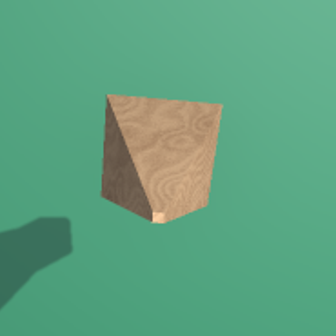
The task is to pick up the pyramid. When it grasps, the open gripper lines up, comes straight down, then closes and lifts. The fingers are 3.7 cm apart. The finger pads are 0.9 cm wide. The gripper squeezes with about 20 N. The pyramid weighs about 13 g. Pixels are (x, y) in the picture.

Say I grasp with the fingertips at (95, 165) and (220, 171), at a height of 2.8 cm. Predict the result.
It's held firmly, and lifts cleanly.
